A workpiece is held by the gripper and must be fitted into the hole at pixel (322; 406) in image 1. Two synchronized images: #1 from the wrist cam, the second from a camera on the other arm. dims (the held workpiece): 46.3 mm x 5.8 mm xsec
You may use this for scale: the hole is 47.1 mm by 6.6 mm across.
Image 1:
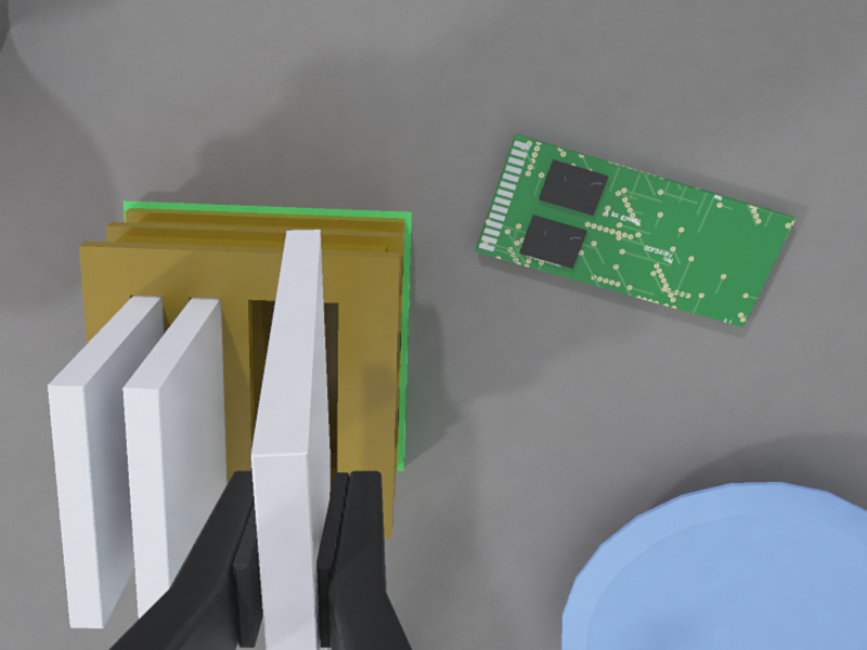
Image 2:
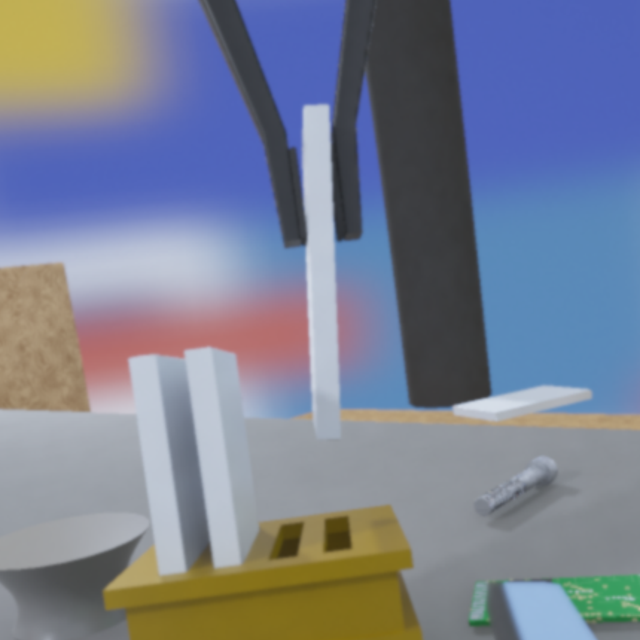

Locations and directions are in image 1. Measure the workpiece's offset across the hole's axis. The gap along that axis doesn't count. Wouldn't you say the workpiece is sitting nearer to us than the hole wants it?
Yes

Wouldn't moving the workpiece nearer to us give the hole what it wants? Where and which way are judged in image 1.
No

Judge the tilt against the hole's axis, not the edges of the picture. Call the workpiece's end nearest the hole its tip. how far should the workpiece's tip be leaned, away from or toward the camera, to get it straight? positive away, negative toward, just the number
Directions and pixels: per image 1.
+1.6°

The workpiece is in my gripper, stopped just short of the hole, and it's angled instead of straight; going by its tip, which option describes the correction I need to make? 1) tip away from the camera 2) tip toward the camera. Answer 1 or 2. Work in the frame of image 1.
1

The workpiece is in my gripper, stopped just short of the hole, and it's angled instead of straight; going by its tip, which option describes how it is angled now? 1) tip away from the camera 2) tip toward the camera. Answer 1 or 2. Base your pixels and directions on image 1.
2

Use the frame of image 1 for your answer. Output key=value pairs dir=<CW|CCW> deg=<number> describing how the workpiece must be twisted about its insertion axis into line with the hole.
dir=CW deg=2.2

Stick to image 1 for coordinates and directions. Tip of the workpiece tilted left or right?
Left

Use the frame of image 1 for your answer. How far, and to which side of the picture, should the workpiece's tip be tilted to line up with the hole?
6.0° to the right
